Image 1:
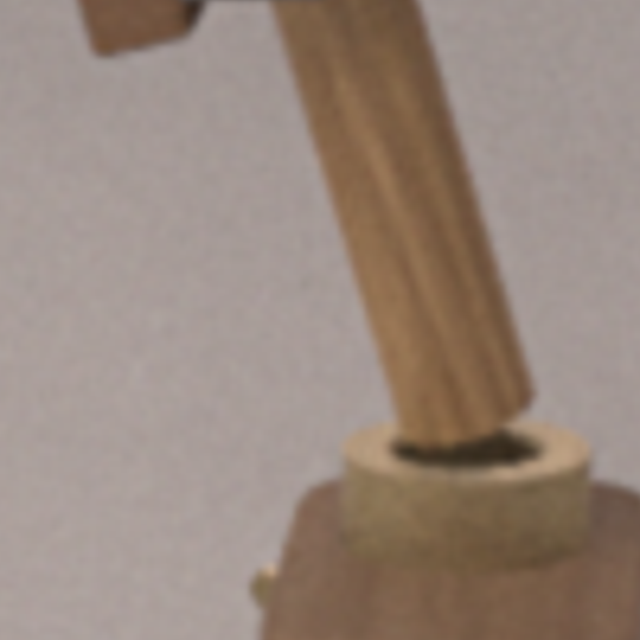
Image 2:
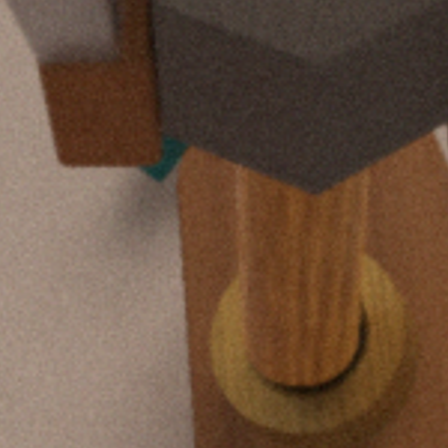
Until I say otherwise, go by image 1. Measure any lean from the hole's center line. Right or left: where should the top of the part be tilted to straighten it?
right

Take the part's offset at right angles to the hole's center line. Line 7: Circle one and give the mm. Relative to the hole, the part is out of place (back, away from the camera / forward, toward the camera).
Back, away from the camera, 1.0 mm

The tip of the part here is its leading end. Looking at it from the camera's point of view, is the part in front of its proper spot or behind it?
behind

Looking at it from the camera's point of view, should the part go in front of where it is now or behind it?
front

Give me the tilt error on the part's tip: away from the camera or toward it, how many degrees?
Away from the camera, 9°

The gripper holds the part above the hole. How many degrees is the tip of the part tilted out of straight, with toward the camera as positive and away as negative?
-9°

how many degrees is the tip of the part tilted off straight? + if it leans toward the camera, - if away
-9°
